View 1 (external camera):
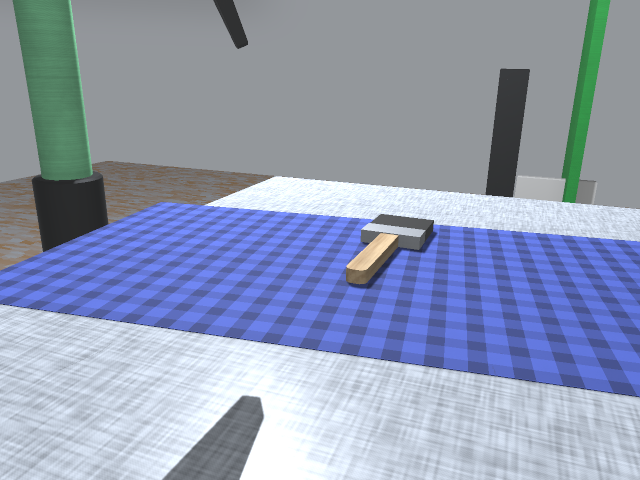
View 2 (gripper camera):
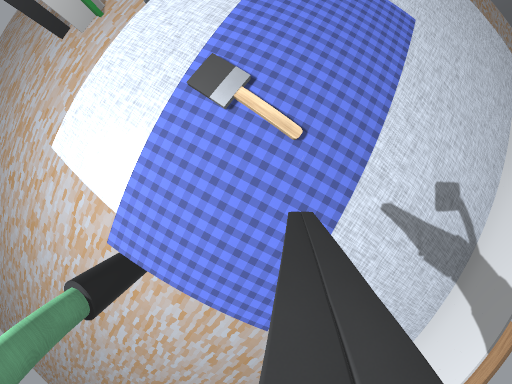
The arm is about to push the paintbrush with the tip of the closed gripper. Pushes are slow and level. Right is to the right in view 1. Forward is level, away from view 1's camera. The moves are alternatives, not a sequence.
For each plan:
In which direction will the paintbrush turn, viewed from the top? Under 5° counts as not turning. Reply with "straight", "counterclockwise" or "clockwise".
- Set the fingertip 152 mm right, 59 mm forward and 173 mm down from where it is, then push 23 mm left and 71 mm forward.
counterclockwise
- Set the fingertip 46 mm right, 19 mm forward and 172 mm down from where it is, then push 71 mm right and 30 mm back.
counterclockwise
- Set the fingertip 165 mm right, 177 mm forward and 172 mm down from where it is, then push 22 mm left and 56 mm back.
straight
